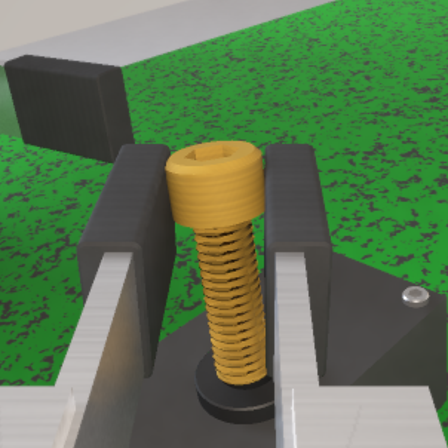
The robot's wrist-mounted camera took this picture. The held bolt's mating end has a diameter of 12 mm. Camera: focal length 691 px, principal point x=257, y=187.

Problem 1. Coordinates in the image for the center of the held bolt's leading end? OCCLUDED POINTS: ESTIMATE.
x=243, y=369
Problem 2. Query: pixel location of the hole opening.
x=248, y=368
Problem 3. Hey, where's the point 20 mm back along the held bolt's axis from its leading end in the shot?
x=231, y=284
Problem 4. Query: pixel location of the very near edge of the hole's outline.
x=251, y=389
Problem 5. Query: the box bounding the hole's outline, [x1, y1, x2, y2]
[219, 348, 277, 389]
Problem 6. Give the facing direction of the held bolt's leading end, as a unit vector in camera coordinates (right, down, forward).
[0.12, 0.94, 0.32]
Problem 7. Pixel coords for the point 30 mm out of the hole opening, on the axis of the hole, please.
x=228, y=253
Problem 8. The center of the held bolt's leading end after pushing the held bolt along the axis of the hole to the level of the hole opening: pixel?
x=245, y=381
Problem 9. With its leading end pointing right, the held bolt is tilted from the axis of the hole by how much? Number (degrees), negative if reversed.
-1
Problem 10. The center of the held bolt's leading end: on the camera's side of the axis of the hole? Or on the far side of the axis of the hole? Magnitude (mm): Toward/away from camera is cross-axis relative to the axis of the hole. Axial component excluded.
camera's side, 3.9 mm
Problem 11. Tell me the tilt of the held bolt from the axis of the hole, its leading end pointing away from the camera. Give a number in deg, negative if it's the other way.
-8
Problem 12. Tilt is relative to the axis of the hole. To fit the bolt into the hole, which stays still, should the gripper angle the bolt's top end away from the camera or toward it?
Angle the top end 8 degrees toward the camera.
